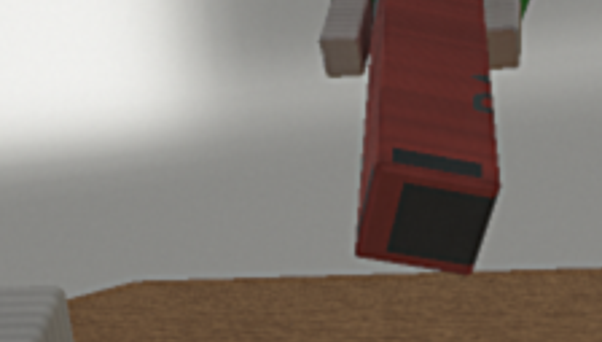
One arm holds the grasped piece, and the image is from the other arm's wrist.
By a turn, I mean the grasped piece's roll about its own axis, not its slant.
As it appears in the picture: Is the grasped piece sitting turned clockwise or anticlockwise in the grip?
Clockwise
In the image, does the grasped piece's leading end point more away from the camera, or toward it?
Toward
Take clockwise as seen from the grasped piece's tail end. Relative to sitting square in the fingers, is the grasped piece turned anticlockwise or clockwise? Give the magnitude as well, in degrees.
Anticlockwise, 19 degrees
